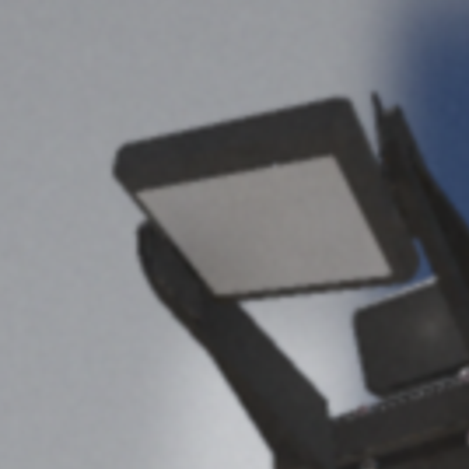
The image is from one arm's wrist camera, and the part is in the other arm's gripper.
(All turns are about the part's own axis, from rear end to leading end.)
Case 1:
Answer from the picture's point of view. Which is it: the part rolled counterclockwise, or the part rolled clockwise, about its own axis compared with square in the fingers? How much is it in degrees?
Clockwise, 16.2°
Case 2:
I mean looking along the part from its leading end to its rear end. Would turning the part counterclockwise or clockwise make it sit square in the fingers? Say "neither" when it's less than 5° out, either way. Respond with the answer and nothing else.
Counterclockwise
